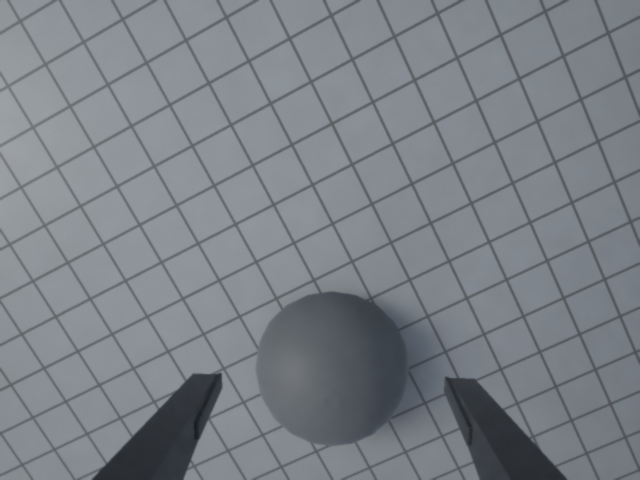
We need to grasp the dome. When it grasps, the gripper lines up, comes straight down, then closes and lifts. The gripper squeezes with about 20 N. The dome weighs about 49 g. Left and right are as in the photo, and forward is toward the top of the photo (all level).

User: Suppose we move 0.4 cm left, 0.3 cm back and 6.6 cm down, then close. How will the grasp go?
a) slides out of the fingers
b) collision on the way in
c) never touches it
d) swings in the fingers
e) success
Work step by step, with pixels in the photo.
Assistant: Open fingertips: (249, 309) and (399, 311)
Their height above the table: 2.0 cm
Way in: clear.
Between the pads: nothing. They close 0.3 cm to the side of it.
Answer: c
